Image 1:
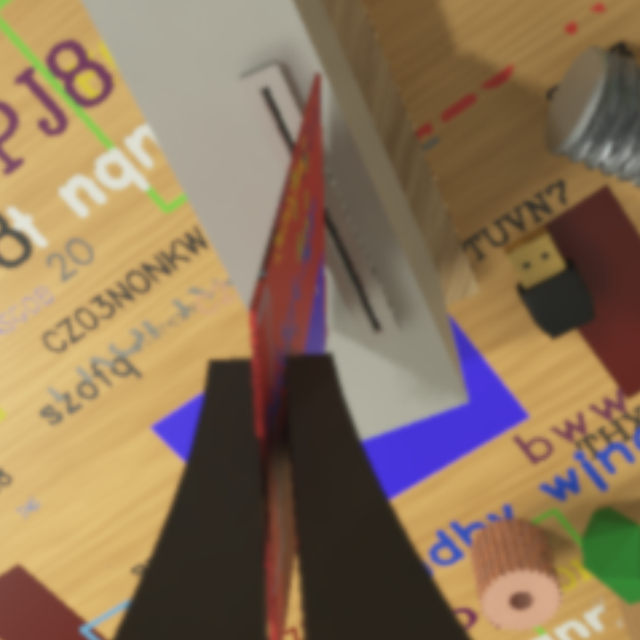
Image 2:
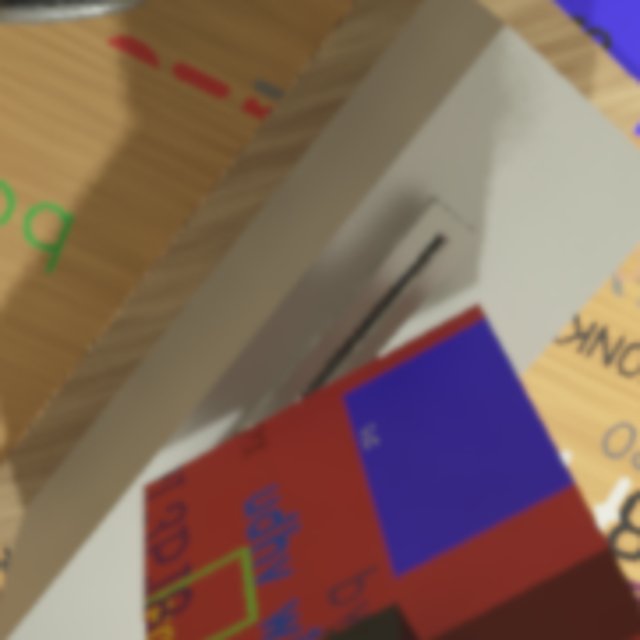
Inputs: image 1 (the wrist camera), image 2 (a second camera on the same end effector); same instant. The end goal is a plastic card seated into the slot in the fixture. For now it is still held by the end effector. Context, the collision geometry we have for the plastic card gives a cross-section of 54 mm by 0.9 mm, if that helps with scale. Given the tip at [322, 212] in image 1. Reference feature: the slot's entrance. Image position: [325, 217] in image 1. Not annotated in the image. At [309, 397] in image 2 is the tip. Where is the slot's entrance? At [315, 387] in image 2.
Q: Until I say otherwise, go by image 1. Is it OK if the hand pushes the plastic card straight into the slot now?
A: Not yet. Swing the plastic card's back end 5 degrees to the right, pivoting on its tip. Twist it 22 degrees anticlockwise, as seen from its back end. Shift the plastic card 0.6 mm to the right and 1.3 mm further from the camera. Then slide it straight in.
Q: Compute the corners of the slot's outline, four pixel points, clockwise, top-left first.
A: [263, 95], [270, 92], [379, 325], [373, 328]
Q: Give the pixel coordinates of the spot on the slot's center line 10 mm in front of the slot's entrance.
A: [325, 238]
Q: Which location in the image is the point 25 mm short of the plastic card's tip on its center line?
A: [310, 272]
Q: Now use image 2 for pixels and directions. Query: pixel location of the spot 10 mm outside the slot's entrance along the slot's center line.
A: [319, 415]
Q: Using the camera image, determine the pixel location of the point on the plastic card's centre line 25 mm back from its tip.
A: [330, 483]
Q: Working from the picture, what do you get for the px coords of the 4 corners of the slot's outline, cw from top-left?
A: [433, 240], [440, 246], [207, 523], [200, 518]
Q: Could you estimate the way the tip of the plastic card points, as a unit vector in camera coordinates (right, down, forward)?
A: [-0.18, -0.54, 0.82]
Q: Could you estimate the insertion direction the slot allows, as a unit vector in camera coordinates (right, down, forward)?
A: [-0.13, -0.48, 0.87]
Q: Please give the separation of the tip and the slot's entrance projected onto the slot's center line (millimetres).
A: 0.6 mm
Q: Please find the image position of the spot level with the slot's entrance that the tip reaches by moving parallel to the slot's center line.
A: [309, 395]
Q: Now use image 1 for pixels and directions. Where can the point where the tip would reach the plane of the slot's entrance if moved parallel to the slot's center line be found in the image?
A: [322, 210]
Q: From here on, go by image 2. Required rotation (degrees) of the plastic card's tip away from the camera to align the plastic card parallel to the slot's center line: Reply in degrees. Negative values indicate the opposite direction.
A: 4
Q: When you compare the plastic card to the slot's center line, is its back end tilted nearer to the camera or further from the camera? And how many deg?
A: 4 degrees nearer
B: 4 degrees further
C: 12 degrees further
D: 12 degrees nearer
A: B
